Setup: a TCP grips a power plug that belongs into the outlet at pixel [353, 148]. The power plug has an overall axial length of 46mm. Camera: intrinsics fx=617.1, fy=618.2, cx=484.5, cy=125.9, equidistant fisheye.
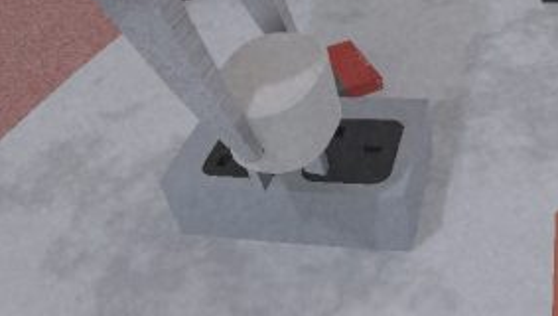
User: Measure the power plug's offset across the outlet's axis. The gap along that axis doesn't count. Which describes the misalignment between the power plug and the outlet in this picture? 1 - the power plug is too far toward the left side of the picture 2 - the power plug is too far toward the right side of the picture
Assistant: 1
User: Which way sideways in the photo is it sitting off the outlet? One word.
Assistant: left
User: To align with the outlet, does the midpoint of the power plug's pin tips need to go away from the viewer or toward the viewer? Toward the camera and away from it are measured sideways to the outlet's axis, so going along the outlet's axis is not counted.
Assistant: away
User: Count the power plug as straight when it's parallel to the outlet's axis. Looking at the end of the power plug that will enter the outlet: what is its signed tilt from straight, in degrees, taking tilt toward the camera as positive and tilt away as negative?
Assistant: -7°
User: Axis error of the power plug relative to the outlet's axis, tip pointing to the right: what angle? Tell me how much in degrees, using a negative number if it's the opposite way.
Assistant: +3
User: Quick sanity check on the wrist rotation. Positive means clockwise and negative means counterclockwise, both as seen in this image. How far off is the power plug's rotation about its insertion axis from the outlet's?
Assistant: 9°
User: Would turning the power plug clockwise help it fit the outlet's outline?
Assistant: No.
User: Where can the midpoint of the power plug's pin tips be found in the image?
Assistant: [299, 167]
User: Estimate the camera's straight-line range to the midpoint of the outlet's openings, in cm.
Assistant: 25.1 cm
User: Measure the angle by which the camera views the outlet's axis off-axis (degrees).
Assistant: 53
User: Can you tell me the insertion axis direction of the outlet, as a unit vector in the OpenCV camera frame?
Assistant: [0.02, 0.81, 0.59]
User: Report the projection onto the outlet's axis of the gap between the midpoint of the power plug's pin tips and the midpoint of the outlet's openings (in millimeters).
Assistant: 12.8
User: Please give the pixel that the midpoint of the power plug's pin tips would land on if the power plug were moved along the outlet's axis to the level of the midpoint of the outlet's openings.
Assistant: [306, 193]
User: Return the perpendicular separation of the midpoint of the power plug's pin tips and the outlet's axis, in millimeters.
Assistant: 30.1
